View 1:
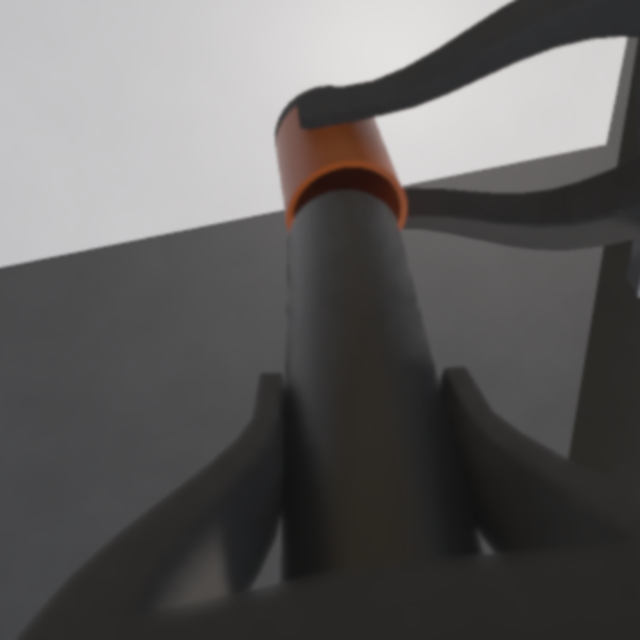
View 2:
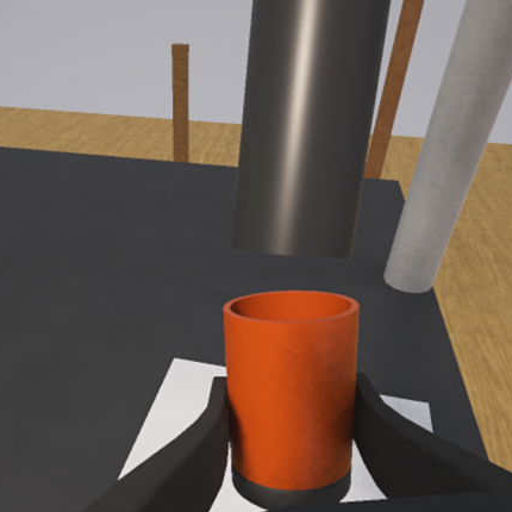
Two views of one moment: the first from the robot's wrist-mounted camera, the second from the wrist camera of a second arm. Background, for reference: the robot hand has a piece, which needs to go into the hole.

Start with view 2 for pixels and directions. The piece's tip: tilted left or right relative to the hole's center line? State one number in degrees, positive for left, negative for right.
7
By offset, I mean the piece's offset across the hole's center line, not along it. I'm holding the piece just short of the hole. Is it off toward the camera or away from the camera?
It's off away from the camera.
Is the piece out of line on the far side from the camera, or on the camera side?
On the far side from the camera, 2.0 mm.
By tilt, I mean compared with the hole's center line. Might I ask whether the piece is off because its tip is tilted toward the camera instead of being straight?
Yes
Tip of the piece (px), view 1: [343, 242]
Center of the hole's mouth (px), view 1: [346, 216]
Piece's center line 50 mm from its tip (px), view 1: [360, 393]
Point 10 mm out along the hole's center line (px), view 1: [353, 241]
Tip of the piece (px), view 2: [289, 251]
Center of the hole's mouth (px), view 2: [289, 304]
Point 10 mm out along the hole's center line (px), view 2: [289, 253]
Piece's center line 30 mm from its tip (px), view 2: [310, 79]
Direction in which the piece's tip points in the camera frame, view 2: [-0.07, 0.96, 0.28]
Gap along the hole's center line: 10.1 mm
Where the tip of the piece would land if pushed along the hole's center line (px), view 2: [290, 302]
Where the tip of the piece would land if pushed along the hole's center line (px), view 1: [337, 216]
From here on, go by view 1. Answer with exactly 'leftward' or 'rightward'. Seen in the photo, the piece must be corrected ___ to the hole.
rightward
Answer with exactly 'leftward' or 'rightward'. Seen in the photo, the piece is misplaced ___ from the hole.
leftward
